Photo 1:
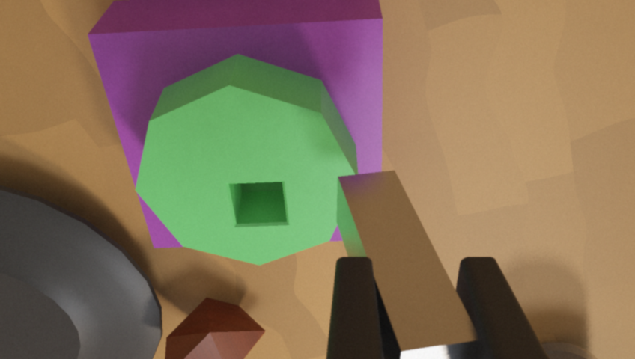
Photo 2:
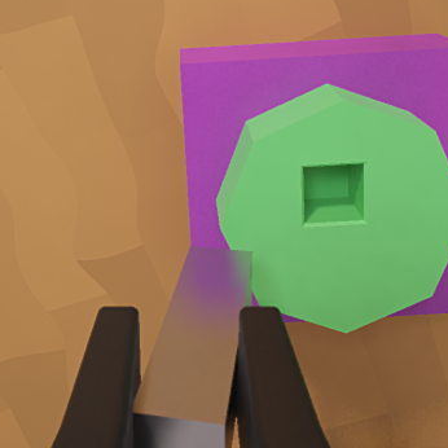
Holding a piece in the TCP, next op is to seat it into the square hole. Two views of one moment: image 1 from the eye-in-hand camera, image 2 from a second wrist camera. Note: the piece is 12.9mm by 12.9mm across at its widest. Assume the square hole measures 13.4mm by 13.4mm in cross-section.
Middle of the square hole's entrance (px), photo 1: [258, 204]
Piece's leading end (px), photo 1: [364, 196]
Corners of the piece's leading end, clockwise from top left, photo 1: [337, 176], [394, 170], [390, 215], [336, 221]
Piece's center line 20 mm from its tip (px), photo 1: [389, 256]
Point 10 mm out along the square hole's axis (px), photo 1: [254, 231]
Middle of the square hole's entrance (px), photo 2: [334, 195]
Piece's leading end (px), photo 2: [220, 277]
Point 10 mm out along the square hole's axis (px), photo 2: [346, 213]
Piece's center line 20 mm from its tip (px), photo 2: [206, 336]
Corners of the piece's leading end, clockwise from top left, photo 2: [190, 245], [252, 251], [251, 308], [190, 301]
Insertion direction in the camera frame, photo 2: [-0.01, -0.20, 0.98]
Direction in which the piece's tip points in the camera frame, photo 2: [0.18, -0.21, 0.96]
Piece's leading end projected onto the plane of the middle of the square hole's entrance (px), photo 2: [217, 248]
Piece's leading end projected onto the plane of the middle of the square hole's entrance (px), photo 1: [362, 164]
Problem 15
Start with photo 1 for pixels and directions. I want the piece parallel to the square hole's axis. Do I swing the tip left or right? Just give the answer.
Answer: Right
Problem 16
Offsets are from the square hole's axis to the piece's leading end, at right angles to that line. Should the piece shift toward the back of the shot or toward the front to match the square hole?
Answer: Toward the back
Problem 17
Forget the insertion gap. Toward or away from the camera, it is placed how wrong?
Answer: Too much toward the camera
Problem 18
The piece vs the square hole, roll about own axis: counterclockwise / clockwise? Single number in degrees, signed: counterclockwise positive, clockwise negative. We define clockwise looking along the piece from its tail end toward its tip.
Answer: -3
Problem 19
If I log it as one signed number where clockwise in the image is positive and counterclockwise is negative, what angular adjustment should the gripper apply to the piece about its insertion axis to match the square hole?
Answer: -3°
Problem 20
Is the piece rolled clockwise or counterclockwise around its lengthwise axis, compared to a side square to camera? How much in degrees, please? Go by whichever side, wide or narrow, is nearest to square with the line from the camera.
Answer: 20° clockwise
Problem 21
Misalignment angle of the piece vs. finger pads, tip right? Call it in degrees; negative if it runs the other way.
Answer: -11
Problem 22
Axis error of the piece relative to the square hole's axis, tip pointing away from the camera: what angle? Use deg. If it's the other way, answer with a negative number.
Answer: +1
